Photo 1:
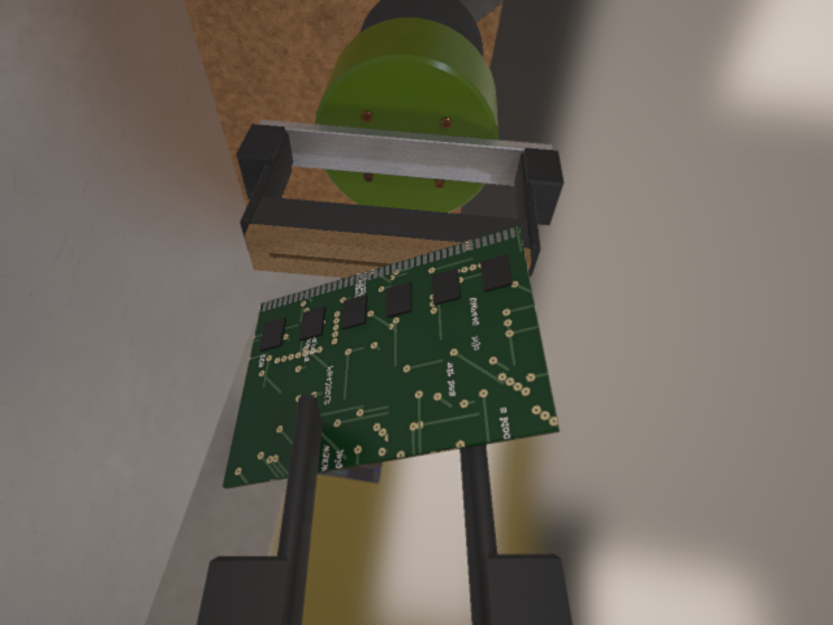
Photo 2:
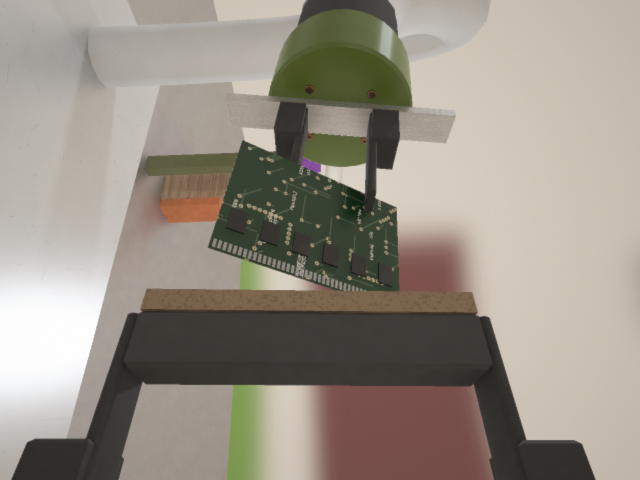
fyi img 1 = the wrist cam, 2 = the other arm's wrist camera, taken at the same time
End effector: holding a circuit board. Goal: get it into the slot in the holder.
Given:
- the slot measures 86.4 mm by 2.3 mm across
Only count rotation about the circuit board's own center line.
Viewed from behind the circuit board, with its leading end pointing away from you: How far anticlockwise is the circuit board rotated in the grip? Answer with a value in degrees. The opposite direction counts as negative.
26
